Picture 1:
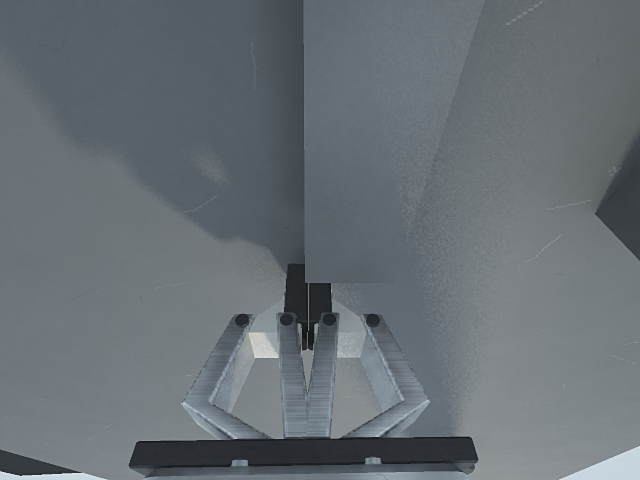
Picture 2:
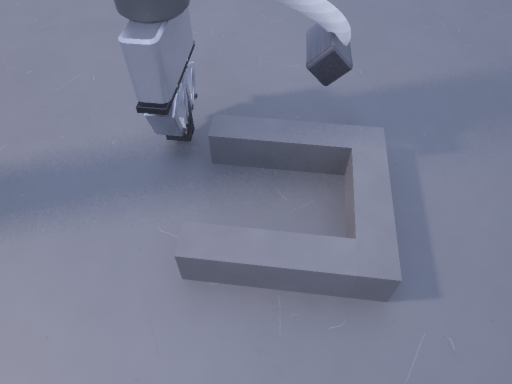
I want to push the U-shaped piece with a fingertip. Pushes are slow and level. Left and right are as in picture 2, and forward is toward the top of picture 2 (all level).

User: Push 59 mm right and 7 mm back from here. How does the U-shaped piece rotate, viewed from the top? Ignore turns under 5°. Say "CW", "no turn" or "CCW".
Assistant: CW
